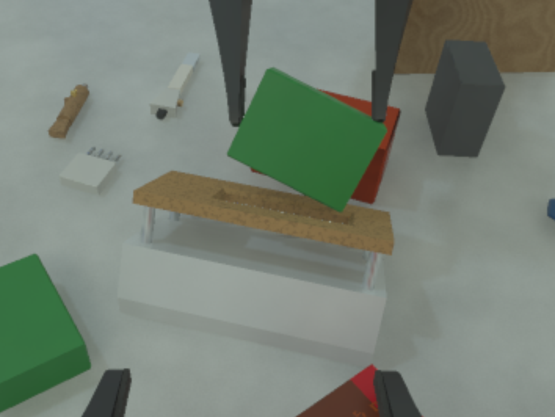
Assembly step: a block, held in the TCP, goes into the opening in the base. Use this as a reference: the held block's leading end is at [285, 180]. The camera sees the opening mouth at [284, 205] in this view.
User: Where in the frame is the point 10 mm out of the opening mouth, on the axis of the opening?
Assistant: [288, 182]

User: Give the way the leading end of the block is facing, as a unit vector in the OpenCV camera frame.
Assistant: [-0.43, 0.85, 0.31]

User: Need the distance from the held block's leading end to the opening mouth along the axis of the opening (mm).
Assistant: 10.1 mm

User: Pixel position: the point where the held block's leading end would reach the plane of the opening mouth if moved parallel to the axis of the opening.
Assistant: [281, 203]

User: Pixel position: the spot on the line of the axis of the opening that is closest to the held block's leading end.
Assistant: [288, 181]

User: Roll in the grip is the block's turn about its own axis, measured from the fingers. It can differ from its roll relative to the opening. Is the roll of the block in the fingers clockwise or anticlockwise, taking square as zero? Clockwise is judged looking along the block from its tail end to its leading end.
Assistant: anticlockwise

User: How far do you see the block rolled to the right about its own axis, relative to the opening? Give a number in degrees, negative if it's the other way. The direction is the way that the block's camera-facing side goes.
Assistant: 4

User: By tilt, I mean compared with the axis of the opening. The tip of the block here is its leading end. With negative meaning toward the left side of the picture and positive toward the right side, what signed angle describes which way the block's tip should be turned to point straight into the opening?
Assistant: +17°

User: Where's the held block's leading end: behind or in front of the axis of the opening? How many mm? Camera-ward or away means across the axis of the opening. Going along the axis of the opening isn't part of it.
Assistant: Can't tell exactly from this view: somewhere between 0.0 mm and 12.0 mm behind. A closer look or another angle would help.

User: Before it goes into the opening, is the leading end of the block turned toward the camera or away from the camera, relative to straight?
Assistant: away

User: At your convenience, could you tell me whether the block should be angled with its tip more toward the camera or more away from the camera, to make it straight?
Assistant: Toward

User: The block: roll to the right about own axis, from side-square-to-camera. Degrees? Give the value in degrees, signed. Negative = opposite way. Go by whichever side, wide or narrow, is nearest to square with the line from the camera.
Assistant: 2
